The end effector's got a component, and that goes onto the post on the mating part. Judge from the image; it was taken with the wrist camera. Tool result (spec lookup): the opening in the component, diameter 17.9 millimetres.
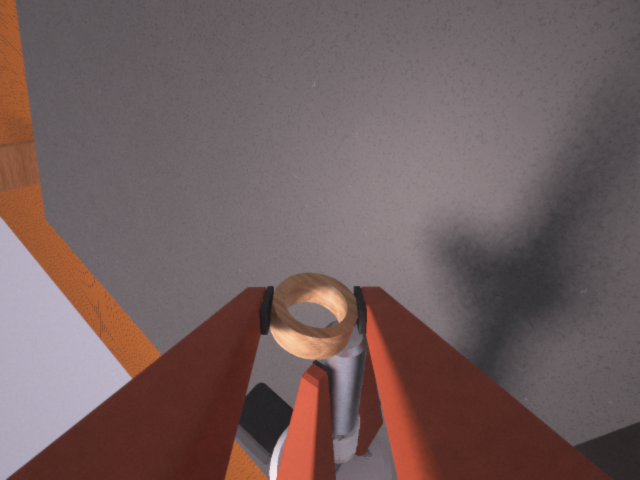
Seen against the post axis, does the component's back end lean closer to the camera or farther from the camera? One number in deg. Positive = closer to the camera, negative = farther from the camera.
-1

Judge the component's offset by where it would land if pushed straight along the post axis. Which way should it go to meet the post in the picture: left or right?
Right

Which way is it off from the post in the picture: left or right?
Left

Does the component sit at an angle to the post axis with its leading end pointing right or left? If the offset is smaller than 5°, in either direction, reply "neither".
Left

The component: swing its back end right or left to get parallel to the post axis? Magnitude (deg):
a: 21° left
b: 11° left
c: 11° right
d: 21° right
b

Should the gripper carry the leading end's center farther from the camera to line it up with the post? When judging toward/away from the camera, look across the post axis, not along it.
Yes

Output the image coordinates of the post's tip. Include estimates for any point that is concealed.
(345, 334)

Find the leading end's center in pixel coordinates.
(310, 324)

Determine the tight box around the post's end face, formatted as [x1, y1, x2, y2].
[327, 320, 362, 349]

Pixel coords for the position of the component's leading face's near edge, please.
(308, 359)

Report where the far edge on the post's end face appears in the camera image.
(345, 320)

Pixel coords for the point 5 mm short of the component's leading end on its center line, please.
(313, 313)

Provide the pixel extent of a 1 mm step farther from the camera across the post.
2.3

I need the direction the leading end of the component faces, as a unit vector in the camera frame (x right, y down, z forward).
[-0.19, 0.78, 0.60]

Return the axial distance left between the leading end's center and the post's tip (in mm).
22 mm

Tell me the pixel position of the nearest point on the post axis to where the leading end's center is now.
(348, 292)

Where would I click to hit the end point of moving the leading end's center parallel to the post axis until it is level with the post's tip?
(311, 366)
